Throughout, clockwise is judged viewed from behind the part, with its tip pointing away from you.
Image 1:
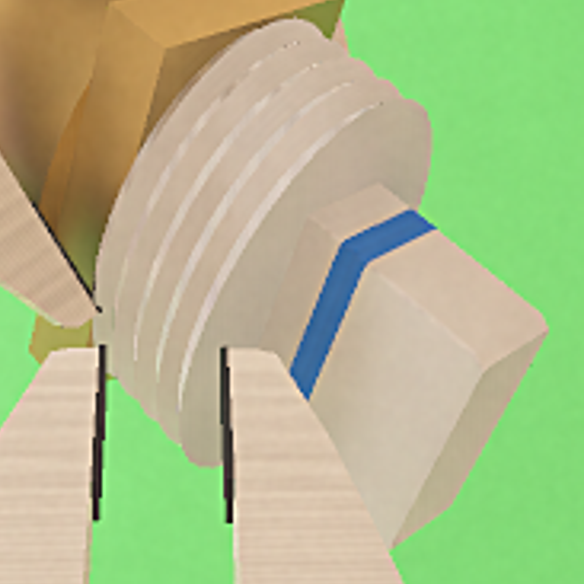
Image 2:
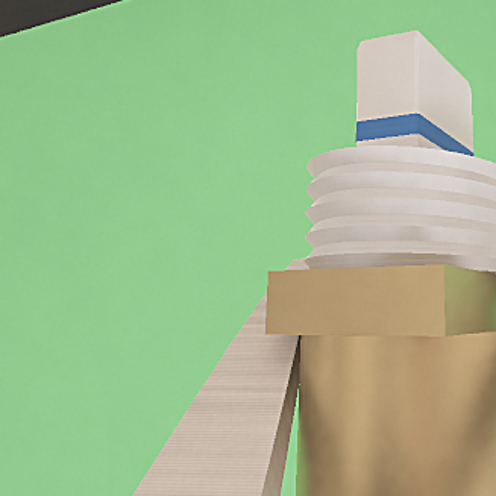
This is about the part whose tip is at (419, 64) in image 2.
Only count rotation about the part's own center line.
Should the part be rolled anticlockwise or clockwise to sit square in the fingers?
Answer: Clockwise
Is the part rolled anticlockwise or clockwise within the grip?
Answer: Anticlockwise
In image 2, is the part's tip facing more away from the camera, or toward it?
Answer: Away
